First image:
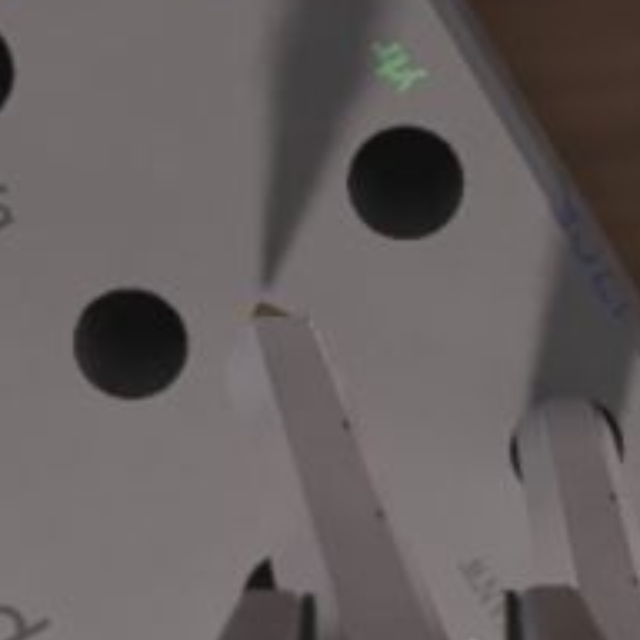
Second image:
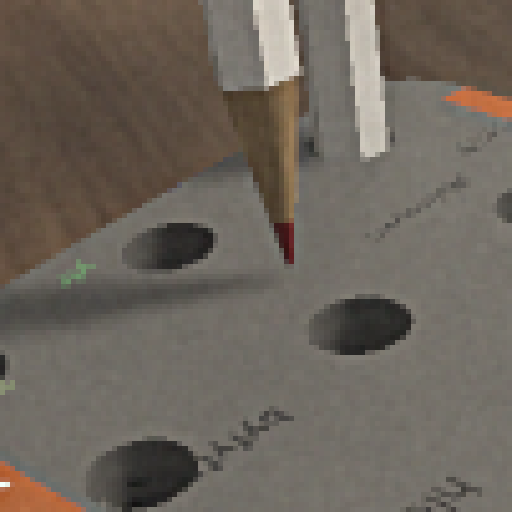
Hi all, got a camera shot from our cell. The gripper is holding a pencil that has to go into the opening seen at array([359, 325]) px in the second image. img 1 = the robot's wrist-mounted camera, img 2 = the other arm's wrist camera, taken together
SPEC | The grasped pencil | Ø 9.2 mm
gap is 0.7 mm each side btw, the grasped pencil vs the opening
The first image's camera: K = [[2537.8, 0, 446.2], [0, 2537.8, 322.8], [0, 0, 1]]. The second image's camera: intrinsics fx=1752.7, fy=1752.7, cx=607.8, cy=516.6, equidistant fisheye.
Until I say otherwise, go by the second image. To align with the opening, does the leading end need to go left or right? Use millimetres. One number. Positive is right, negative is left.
6

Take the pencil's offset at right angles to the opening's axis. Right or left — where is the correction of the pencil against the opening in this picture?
Right

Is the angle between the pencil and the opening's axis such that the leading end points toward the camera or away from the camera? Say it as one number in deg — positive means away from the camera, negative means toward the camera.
-7

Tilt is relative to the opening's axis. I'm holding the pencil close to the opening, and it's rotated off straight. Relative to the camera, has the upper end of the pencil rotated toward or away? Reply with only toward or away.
away

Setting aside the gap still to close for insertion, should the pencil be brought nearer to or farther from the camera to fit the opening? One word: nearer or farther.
nearer

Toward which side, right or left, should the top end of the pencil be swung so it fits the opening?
right
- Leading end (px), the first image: x=262, y=306
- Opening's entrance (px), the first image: x=130, y=344
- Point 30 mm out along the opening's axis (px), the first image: x=92, y=436
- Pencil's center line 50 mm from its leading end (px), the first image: x=312, y=463
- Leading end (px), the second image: x=290, y=263
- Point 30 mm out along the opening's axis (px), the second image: x=325, y=51
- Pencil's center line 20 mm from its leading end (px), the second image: x=258, y=84
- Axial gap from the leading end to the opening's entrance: 2 mm
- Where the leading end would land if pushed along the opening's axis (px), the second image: x=292, y=277
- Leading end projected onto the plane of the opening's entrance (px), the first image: x=263, y=302
